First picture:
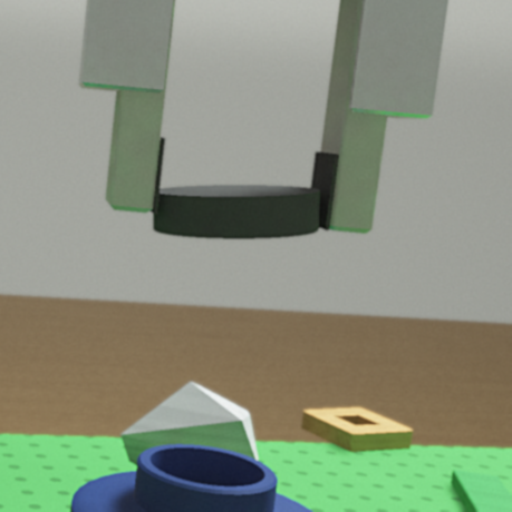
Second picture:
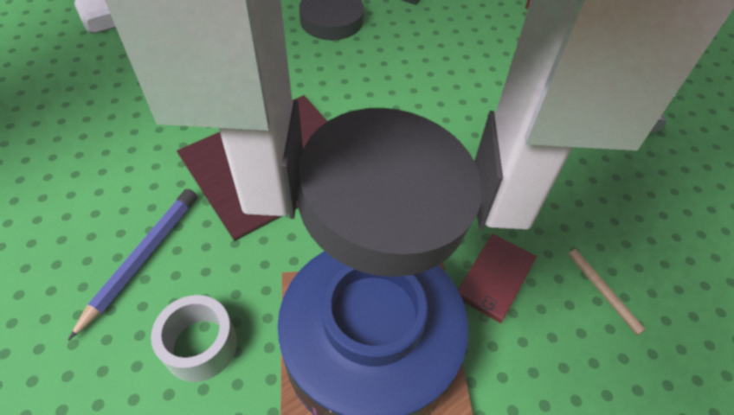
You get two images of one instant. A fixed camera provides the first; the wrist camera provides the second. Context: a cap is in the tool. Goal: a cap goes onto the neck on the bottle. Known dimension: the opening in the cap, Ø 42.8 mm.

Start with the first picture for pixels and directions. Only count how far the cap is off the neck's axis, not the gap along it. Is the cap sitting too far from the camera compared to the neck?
Yes

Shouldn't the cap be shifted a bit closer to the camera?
Yes

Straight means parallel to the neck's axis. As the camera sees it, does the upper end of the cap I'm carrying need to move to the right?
Yes

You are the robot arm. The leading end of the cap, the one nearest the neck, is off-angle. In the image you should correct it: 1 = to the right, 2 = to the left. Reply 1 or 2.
2
